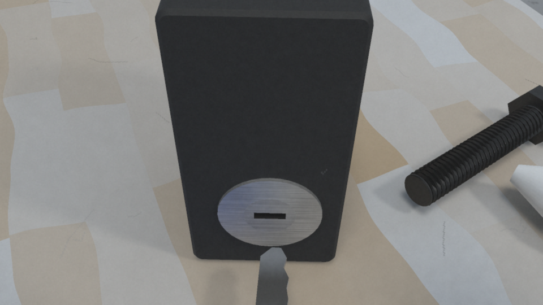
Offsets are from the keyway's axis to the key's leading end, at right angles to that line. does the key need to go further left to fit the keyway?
yes
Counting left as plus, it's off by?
-2.0 mm
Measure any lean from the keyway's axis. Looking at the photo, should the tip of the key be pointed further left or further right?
It should be pointed further left.
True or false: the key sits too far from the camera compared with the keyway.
True
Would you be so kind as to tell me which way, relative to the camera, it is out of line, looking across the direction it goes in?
Away from the camera
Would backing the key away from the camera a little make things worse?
Yes
